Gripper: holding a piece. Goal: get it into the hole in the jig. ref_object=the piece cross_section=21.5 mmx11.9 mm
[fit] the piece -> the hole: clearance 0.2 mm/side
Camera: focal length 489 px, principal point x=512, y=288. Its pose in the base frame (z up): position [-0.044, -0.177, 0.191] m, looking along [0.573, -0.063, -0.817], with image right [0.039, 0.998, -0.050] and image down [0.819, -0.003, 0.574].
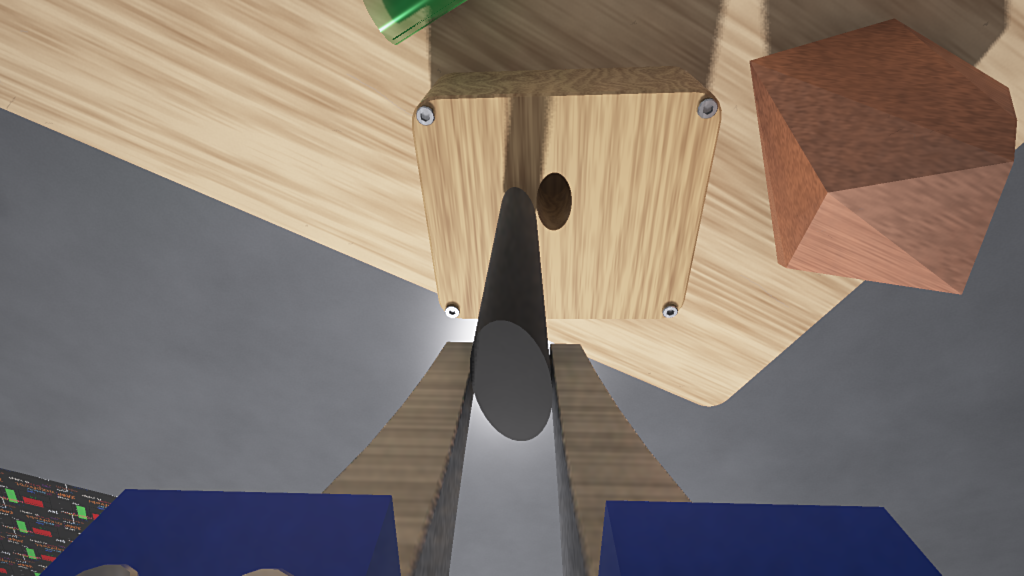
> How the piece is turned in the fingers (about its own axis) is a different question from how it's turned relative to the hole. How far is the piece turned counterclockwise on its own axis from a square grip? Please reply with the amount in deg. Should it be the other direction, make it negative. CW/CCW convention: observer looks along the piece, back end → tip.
12
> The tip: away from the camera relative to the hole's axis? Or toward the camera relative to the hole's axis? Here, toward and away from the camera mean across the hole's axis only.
away
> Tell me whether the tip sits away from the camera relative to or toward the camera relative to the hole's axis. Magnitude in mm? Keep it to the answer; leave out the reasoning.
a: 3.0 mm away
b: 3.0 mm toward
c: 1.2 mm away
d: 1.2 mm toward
a
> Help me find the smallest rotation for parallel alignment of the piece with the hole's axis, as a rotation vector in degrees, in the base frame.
[2, 13, 0]
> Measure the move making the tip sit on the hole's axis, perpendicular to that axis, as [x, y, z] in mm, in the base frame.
[-2.6, 12.1, 0.0]
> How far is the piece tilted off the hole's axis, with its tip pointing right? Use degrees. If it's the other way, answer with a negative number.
-2
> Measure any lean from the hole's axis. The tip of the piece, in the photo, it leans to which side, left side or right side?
left
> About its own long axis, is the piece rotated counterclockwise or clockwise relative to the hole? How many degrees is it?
10 degrees counterclockwise
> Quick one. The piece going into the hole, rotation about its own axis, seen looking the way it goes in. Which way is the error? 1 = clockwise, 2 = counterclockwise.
2
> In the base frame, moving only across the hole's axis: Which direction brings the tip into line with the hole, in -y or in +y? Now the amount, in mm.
12.1 mm +y
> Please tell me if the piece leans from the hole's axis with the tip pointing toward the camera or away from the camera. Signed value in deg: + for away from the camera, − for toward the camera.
13
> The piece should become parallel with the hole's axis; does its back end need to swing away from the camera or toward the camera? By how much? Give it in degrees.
13 degrees away
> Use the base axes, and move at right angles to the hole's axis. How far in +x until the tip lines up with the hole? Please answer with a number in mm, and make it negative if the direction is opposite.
-2.6
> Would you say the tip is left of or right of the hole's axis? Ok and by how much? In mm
12.0 mm left
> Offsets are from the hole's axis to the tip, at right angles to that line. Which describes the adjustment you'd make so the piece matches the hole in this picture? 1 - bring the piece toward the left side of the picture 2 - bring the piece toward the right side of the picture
2
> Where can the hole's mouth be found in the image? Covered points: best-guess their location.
x=554, y=202
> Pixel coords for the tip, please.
x=518, y=218
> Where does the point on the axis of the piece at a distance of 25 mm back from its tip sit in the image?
x=518, y=238
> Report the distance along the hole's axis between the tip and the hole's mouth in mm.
6.3 mm
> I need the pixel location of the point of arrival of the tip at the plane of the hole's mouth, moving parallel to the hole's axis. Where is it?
x=519, y=209
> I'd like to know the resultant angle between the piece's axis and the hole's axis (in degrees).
13
